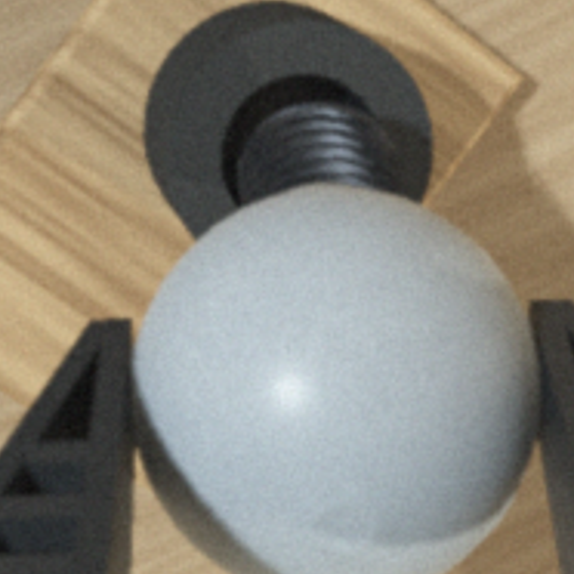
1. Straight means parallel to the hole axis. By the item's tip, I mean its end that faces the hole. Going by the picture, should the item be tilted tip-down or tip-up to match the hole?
tip-down
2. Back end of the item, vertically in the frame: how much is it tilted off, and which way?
20°, down
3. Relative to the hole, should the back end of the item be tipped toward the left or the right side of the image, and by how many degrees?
Toward the right side, 10 degrees
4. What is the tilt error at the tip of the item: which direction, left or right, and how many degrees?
Right, 10°
